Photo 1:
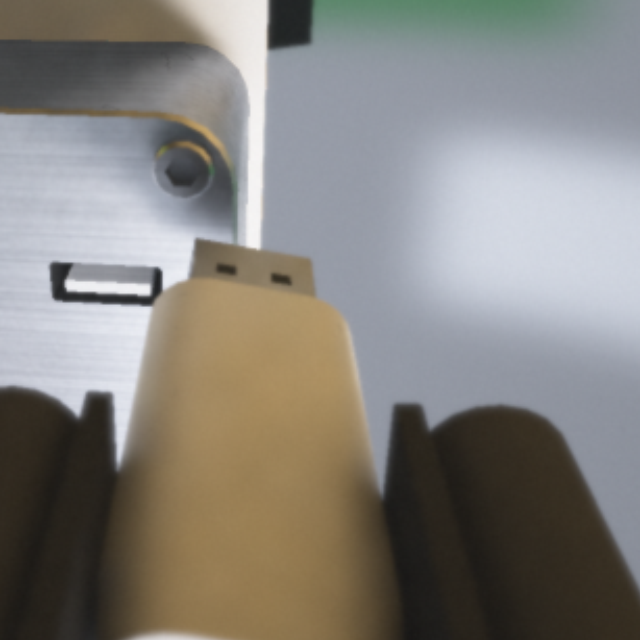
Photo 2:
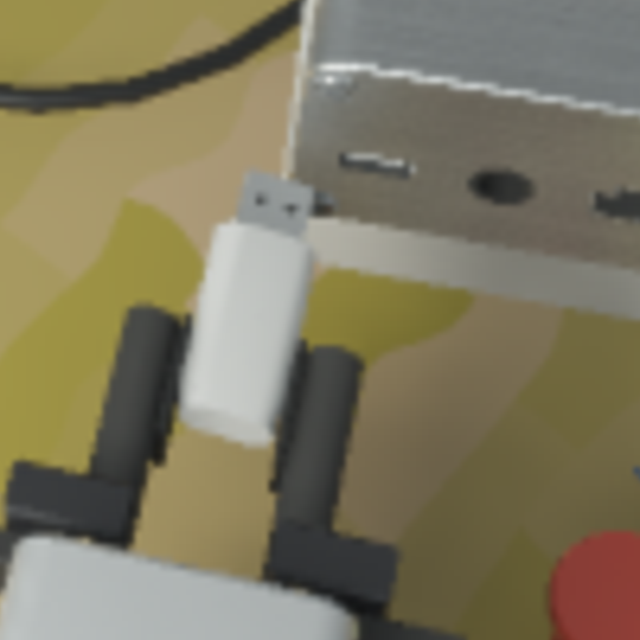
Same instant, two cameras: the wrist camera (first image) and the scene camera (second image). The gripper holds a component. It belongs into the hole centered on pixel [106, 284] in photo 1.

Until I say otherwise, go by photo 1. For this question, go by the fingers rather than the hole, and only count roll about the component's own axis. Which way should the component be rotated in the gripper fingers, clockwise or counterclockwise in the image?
Counterclockwise
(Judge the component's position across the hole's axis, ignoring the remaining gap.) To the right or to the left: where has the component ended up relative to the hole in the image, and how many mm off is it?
To the right, 14.3 mm
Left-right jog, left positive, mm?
14.3 mm
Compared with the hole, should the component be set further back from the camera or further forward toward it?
Further back
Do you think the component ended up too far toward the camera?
Yes
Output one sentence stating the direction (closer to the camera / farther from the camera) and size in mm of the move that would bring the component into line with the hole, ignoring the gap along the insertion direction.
Move it 8.6 mm farther from the camera.
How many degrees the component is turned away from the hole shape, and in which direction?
10° clockwise
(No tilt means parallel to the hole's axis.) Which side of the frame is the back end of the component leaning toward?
Right
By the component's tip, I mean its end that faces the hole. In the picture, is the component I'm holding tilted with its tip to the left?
Yes
